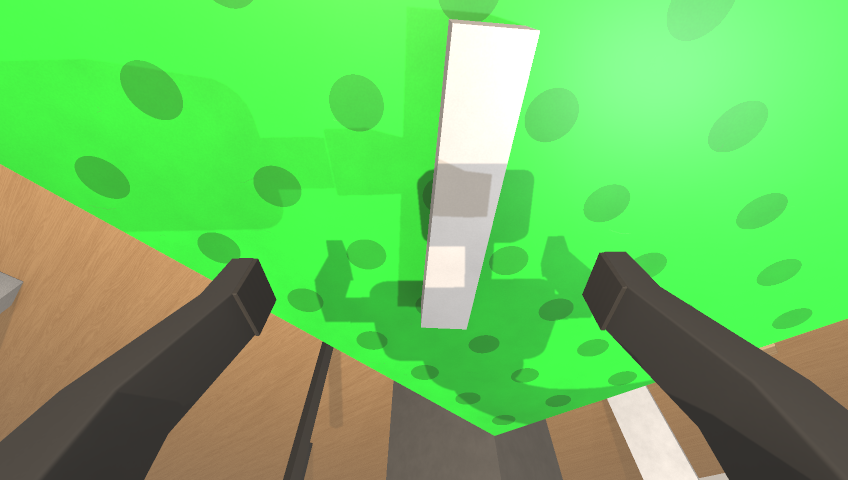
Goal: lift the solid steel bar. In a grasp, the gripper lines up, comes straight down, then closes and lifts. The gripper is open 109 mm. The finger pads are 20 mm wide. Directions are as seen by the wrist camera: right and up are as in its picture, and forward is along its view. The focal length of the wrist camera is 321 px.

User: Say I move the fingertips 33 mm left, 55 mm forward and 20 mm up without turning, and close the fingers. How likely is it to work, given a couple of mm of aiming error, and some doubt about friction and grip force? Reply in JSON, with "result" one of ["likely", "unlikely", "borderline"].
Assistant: {"result": "unlikely"}

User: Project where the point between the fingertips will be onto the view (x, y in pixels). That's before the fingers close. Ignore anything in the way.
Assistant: (362, 224)

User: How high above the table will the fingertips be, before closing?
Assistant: 10 mm
